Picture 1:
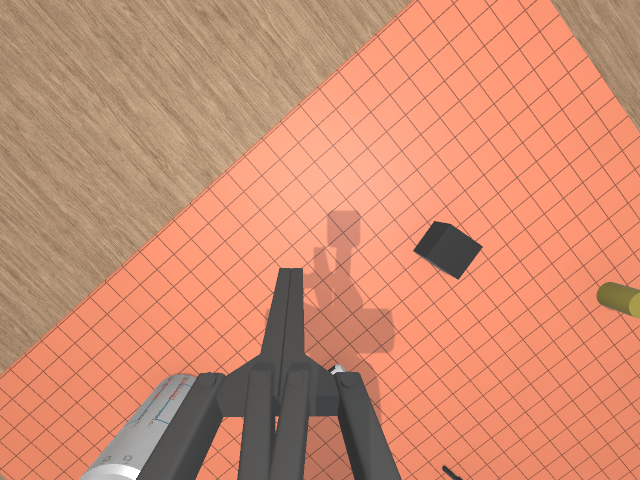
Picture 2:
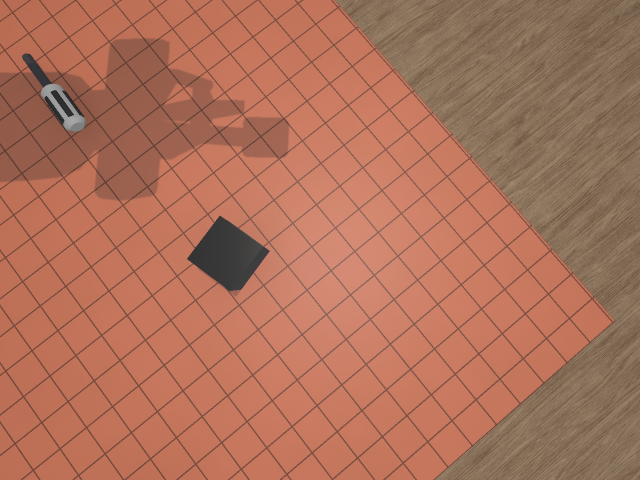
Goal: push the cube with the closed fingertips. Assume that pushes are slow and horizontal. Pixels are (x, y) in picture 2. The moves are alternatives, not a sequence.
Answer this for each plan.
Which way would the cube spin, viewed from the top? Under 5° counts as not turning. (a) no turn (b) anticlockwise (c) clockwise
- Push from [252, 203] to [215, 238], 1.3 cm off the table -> b
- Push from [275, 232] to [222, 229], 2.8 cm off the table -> b
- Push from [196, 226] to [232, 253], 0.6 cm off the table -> a
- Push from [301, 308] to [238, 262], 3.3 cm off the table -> a
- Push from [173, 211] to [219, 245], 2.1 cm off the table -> a
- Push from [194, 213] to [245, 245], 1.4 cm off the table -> c
